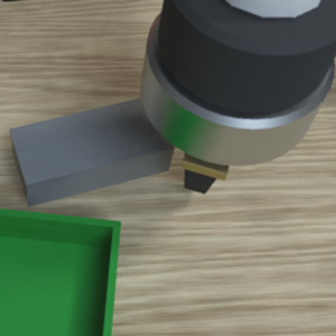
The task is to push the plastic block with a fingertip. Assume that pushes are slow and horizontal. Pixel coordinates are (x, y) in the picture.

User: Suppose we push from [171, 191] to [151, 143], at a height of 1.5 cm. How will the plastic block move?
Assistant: It slides, and turns counterclockwise by about 20° (seen from above).

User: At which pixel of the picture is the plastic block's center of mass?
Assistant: [90, 150]

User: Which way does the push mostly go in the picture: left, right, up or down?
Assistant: up
